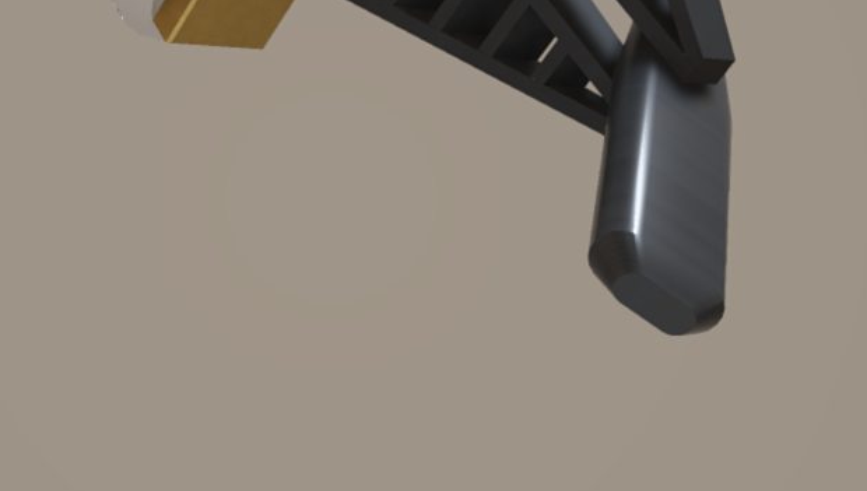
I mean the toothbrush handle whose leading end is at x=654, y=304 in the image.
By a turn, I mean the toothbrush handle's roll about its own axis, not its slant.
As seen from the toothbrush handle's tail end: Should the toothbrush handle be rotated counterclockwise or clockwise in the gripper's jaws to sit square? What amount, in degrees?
4.7° clockwise
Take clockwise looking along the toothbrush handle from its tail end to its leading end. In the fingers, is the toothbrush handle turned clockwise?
no
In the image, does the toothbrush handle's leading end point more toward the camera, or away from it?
toward
